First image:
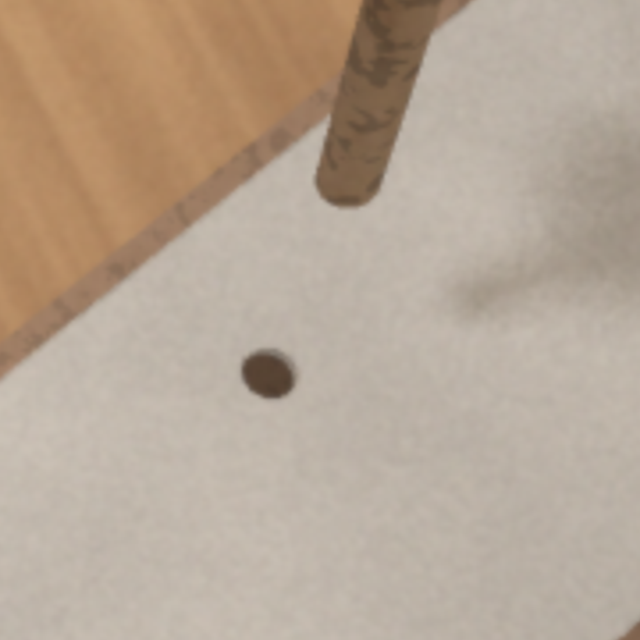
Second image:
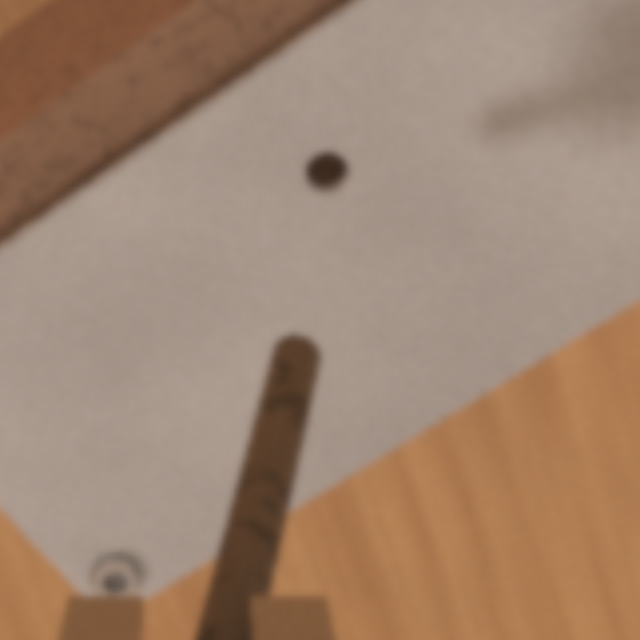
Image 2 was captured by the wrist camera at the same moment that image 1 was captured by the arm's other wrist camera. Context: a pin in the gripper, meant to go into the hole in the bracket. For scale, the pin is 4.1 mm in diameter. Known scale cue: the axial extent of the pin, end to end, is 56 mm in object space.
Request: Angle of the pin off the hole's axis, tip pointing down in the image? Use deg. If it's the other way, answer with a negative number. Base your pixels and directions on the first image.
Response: 0

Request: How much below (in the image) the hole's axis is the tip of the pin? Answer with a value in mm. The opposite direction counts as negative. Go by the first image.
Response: 0.4

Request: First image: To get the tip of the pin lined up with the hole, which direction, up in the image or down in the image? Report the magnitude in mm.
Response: 0.4 mm up

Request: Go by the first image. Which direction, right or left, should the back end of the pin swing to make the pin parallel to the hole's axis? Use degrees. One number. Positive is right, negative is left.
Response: 11

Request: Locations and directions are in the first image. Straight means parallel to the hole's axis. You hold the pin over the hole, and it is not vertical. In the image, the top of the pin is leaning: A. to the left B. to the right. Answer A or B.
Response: A

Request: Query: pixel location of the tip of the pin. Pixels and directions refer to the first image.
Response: (347, 180)

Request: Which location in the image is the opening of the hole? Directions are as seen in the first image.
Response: (270, 372)

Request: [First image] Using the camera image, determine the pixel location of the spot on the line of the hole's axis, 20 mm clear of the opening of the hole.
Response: (350, 272)

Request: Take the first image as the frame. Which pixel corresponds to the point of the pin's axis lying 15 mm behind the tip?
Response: (380, 70)

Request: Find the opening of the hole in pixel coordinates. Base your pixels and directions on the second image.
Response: (327, 172)

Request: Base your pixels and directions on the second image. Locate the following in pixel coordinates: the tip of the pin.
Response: (296, 356)

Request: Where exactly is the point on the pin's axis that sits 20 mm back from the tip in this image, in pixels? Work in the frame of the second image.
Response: (262, 496)

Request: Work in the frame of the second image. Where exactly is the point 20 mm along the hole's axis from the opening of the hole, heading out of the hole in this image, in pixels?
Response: (344, 263)

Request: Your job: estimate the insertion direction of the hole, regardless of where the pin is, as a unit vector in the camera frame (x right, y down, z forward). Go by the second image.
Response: [0.02, -0.38, 0.92]

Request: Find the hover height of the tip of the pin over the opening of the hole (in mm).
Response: 36.0

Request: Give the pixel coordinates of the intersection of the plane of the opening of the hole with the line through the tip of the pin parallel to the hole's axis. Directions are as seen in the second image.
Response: (275, 174)

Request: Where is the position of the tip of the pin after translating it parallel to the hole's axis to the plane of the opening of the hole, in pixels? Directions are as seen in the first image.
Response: (204, 377)

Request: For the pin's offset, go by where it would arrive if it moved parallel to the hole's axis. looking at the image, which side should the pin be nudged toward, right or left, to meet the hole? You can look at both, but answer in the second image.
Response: right
